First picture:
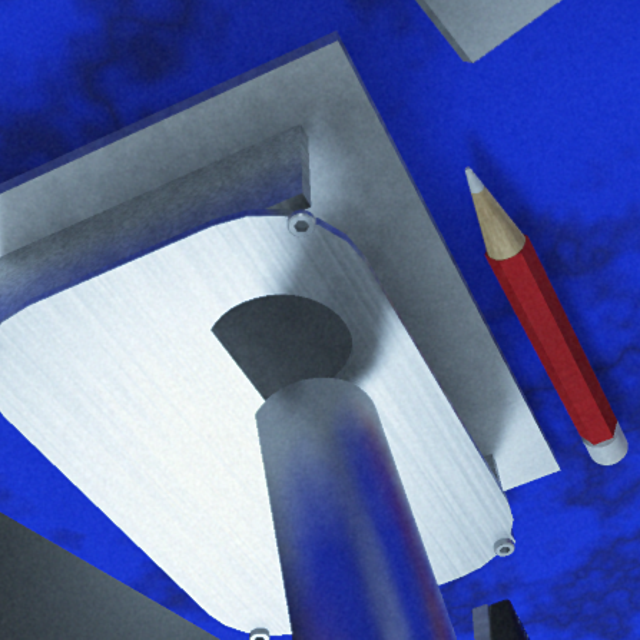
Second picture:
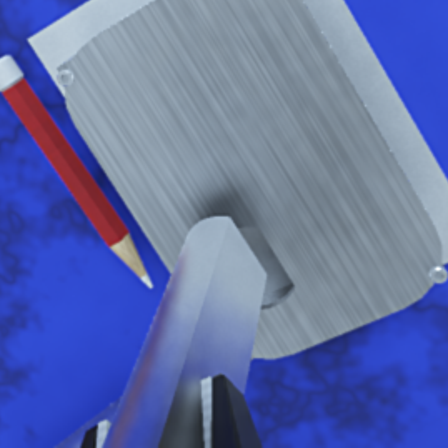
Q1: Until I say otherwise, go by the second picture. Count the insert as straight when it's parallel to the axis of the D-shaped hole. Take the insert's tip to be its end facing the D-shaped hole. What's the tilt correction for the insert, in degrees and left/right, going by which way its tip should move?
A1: 7° left

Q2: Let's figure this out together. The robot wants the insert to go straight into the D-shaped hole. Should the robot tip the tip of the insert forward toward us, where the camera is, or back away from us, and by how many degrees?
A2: Back away from us, 7 degrees.

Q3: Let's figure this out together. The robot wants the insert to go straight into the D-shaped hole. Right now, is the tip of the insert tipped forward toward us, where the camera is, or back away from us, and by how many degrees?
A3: Forward toward us, 7 degrees.

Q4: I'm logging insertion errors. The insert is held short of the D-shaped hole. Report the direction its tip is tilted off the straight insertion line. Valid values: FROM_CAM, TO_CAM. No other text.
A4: TO_CAM

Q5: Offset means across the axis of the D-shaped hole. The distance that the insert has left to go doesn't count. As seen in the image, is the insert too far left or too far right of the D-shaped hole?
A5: Too far left

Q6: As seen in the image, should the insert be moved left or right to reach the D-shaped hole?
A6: Right

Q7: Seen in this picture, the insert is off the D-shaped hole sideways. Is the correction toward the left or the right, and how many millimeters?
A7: Toward the right, 6.7 mm

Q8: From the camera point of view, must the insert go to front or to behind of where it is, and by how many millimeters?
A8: To behind, 9.4 mm

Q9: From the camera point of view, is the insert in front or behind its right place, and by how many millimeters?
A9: In front, 9.4 mm
